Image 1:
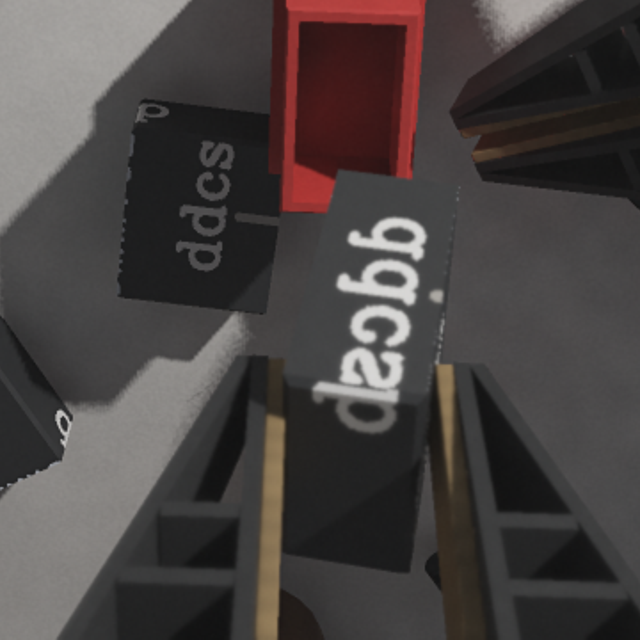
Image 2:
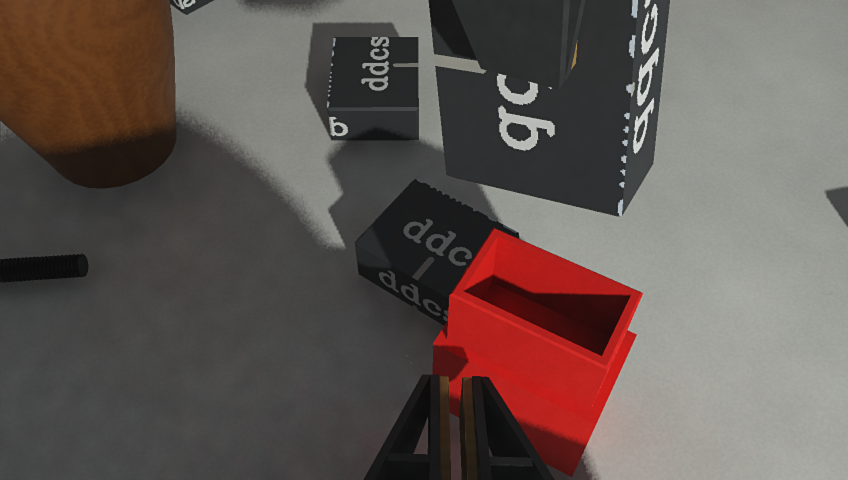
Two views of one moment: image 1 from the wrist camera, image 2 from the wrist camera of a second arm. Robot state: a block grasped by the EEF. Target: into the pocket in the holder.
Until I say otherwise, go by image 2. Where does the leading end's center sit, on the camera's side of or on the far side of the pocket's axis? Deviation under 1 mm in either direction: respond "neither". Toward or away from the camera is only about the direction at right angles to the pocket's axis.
camera's side
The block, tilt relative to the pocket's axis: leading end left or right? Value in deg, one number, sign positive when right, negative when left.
10
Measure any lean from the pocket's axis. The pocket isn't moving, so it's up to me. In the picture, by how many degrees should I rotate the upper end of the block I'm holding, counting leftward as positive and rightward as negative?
-10°
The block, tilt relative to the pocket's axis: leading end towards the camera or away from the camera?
towards
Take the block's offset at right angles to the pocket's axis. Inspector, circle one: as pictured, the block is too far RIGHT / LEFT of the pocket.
Left
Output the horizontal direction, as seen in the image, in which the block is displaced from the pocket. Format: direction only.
left
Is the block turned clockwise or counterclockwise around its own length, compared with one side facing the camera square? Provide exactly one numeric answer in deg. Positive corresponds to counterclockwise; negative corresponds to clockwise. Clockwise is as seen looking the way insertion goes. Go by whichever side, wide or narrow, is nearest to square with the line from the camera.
-23
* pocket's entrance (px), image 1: (348, 116)
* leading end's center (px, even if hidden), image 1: (393, 262)
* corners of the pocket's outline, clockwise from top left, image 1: (299, 20), (407, 24), (394, 206), (292, 202)
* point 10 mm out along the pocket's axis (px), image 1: (349, 147)
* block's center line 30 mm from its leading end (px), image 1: (351, 468)
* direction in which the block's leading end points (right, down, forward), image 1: [0.18, -0.57, 0.80]
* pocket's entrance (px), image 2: (546, 292)
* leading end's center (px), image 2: (548, 173)
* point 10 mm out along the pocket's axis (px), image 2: (554, 260)
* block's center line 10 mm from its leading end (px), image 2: (548, 110)
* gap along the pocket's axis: 34.6 mm
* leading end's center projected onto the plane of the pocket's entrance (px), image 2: (522, 304)
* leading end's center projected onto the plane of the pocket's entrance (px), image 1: (379, 136)
